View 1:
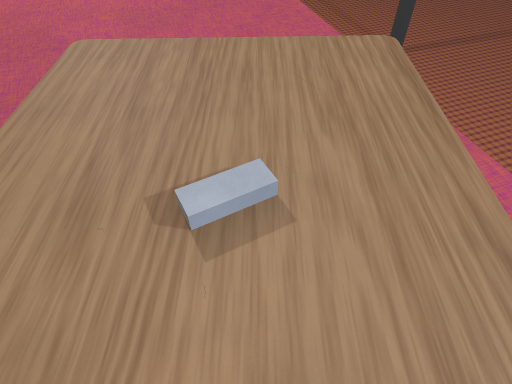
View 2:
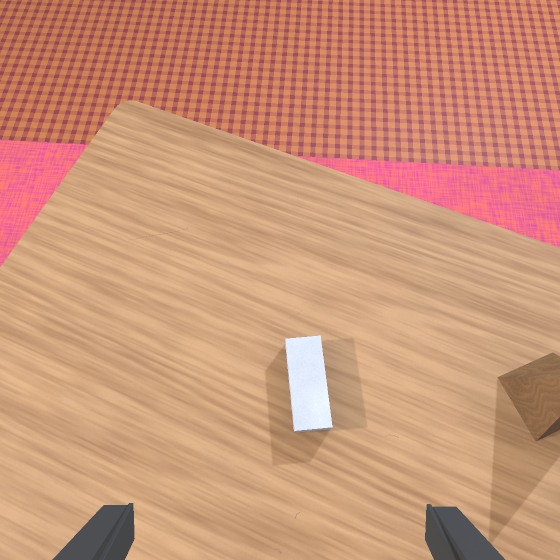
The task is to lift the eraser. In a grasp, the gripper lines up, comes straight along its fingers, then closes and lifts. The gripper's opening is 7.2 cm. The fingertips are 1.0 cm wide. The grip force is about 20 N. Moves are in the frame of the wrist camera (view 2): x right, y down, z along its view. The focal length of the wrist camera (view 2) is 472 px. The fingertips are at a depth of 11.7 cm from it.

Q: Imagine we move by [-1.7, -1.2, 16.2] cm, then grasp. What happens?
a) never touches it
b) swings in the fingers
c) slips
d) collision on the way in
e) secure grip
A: d

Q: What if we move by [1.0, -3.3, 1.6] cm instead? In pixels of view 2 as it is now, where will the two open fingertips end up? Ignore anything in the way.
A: [188, 372] and [444, 373]

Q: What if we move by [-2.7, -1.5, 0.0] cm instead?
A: [23, 459] and [314, 461]
